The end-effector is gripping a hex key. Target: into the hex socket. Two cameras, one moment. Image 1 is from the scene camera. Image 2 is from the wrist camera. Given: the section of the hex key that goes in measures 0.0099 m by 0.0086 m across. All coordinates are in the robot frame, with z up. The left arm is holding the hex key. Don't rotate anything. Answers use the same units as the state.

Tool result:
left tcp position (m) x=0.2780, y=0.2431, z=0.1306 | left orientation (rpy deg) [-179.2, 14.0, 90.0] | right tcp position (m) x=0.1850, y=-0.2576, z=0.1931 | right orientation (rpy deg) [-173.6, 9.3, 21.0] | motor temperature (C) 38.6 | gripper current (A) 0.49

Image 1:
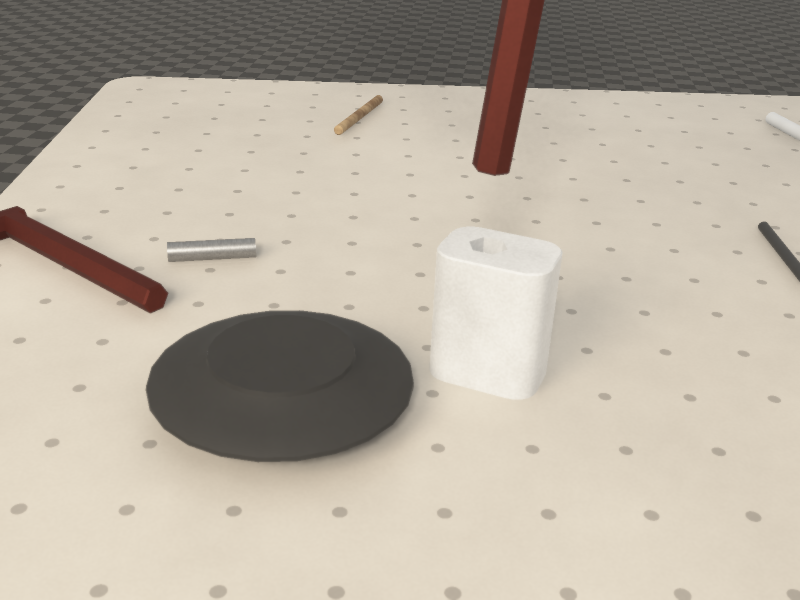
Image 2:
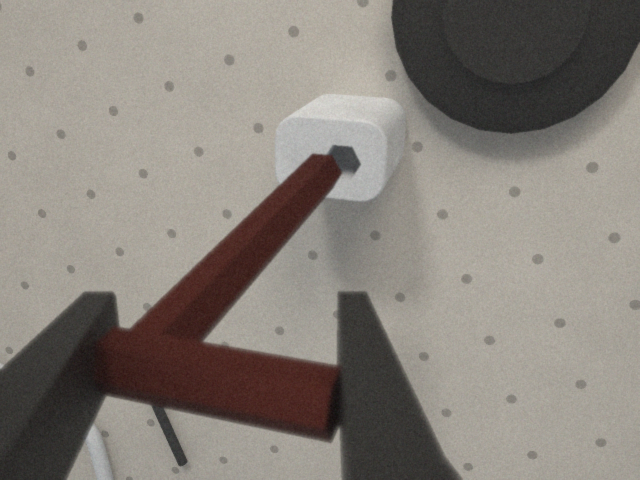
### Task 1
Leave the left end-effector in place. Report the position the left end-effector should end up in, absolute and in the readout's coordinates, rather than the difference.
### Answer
x=0.2780, y=0.2431, z=0.1306
